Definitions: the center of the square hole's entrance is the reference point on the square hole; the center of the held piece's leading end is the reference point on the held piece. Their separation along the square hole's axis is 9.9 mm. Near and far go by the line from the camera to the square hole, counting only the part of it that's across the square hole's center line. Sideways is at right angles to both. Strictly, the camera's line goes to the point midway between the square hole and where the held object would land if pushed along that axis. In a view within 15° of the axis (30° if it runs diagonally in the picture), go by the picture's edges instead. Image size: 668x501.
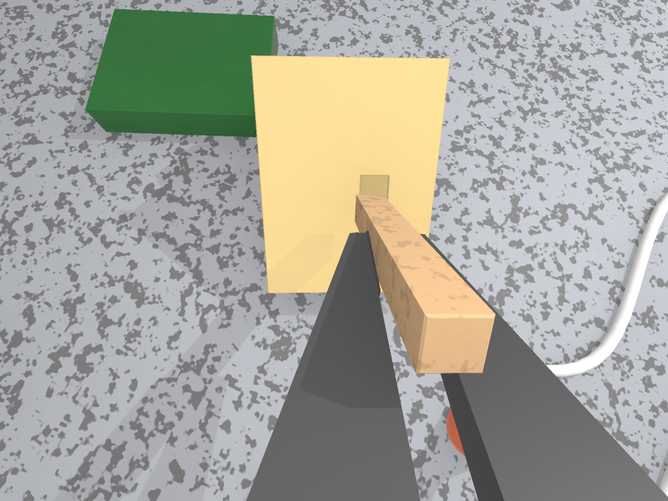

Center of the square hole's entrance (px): (374, 190)
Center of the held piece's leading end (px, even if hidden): (368, 207)
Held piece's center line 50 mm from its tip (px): (397, 254)
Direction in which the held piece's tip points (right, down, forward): [-0.05, -0.34, 0.94]
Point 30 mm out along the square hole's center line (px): (387, 210)
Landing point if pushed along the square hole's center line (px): (365, 201)
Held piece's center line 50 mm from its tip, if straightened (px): (394, 260)
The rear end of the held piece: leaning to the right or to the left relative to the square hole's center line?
Right
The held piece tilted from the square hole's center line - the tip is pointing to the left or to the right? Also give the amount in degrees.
Left, 2 deg
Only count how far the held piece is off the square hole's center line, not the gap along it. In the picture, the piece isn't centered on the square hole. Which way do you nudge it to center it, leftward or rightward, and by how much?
Rightward, 5 mm
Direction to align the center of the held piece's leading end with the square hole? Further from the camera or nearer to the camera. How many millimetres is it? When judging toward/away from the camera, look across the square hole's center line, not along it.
Nearer, 2 mm
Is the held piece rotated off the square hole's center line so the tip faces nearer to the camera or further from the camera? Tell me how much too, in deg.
Further, 1 deg
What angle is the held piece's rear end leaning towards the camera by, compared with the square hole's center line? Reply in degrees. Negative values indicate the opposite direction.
1
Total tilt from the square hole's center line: 2 deg
